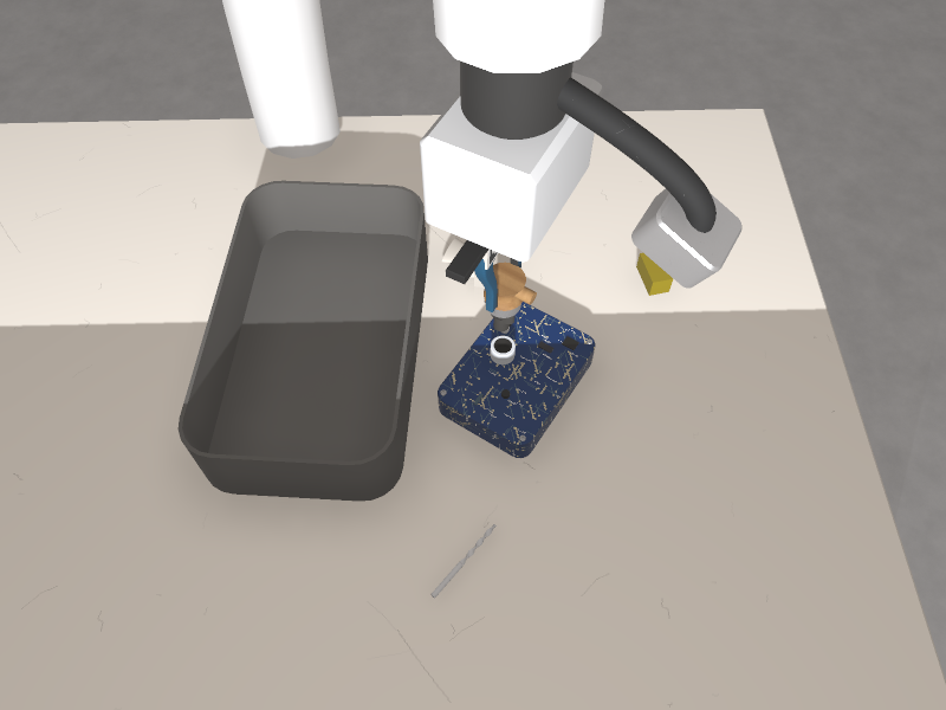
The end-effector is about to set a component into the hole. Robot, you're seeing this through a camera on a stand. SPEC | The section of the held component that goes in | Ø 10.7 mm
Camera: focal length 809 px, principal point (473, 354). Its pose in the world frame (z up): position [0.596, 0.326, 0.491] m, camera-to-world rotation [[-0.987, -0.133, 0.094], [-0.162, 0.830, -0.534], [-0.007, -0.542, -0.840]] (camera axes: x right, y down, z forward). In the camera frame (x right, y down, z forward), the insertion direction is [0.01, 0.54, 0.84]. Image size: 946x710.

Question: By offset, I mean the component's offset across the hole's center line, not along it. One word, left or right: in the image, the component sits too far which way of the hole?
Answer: left
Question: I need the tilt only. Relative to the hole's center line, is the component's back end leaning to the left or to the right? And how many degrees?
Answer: 1° right
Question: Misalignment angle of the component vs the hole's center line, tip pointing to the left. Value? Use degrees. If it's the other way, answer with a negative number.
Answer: 1
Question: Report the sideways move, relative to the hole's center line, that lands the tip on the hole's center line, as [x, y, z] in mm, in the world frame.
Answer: [-1.6, 0.5, 0.0]
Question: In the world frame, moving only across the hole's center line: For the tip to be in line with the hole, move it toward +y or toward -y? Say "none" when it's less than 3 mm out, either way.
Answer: none
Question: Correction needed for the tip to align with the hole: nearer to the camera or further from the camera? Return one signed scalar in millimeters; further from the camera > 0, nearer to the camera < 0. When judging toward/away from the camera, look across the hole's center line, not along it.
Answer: -0.7
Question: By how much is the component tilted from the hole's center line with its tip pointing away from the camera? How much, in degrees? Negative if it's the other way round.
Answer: 1
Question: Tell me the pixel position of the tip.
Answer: (501, 325)
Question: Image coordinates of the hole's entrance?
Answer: (502, 345)
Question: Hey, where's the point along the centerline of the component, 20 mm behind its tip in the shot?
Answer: (502, 307)
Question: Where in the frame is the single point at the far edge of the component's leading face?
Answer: (501, 318)
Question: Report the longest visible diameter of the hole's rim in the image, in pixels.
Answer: 18
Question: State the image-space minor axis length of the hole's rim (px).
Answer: 15
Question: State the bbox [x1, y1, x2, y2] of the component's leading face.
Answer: [493, 318, 509, 331]
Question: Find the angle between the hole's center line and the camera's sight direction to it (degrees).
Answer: 34
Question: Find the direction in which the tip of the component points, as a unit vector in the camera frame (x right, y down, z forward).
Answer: [-0.02, 0.53, 0.85]
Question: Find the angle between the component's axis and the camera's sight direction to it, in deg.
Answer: 34
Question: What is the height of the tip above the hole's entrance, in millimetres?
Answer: 22.9
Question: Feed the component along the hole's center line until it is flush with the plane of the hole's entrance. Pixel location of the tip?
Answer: (500, 344)
